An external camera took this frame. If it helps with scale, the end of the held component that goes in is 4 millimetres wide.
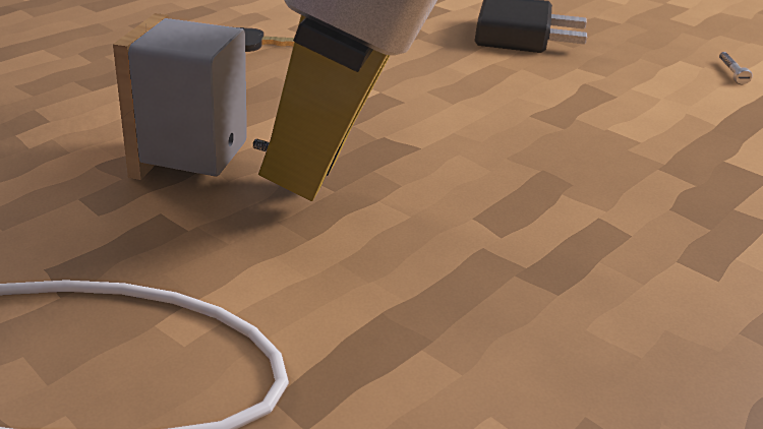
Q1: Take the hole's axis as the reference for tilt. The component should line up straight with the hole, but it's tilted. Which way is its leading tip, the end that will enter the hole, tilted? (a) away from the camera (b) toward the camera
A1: a
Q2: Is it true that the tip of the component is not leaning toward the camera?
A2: Yes
